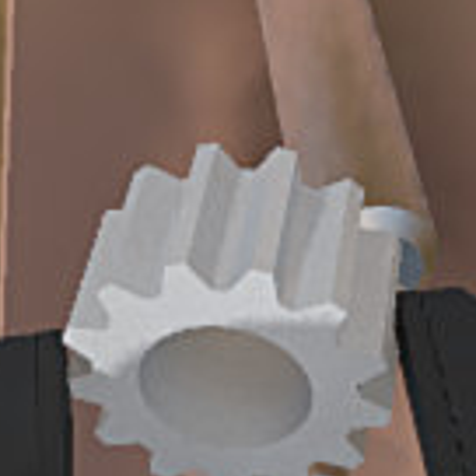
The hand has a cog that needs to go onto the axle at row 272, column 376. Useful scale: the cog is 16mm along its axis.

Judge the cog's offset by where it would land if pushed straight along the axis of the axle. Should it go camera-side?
No.

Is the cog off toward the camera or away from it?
toward

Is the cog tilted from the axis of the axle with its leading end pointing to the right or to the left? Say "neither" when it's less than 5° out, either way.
Right

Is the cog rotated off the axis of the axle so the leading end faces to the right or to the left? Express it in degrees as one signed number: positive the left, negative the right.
-14

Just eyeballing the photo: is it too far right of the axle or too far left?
It's too far left.

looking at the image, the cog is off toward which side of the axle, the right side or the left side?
the left side
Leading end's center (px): (250, 269)
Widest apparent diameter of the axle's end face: 95 px
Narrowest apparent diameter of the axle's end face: 69 px
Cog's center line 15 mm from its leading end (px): (226, 382)
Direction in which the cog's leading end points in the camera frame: [0.16, -0.75, 0.65]
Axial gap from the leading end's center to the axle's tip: 4.9 mm
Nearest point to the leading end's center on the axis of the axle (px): (383, 304)
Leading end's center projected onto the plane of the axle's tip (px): (246, 236)
